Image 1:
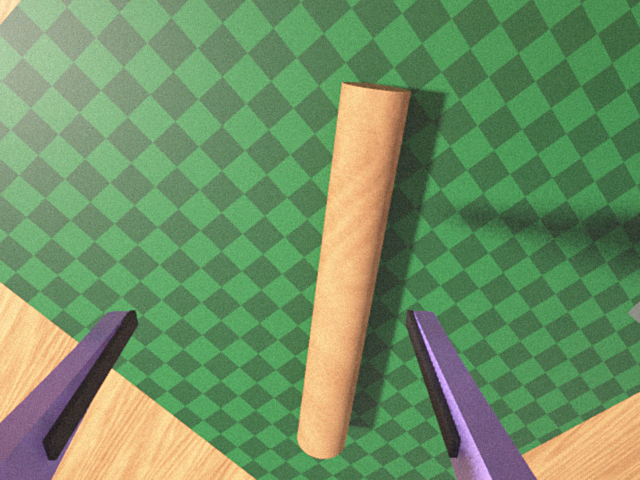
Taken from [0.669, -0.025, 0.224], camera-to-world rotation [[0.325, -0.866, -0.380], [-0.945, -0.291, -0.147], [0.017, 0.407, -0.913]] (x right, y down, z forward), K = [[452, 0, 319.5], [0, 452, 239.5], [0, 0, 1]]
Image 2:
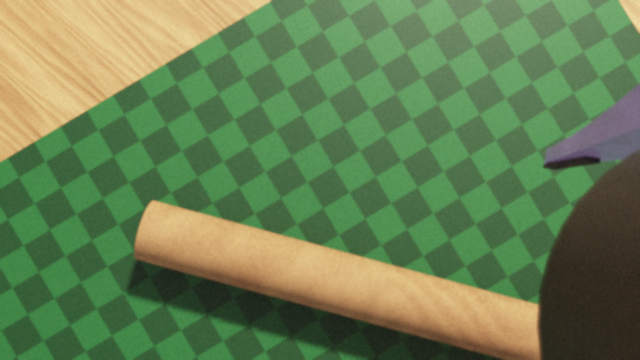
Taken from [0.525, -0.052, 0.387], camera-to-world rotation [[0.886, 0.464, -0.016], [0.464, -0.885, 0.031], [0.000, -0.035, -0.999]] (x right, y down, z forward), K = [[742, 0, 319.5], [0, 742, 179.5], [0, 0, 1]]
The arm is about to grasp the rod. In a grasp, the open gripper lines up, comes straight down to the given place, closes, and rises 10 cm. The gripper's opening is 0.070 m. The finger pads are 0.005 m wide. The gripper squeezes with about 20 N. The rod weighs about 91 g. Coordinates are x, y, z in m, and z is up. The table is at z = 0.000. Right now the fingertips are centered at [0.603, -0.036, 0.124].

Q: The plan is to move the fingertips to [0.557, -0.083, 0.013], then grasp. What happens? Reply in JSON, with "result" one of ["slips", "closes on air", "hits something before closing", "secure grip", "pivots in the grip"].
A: {"result": "secure grip"}
